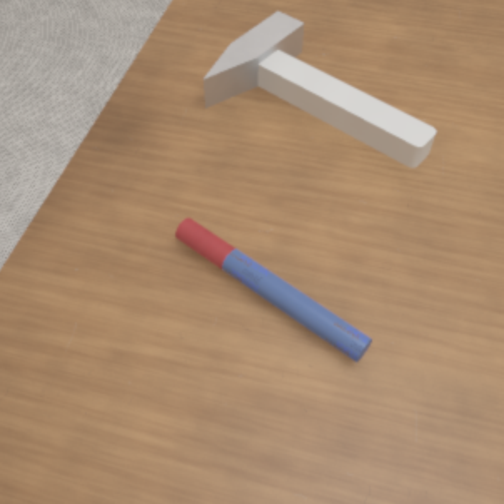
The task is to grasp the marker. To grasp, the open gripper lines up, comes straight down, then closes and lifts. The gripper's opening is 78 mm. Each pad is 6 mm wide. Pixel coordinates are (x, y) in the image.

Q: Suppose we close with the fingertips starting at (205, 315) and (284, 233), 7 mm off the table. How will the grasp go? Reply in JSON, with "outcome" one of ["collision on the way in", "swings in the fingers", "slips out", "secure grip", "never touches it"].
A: {"outcome": "secure grip"}
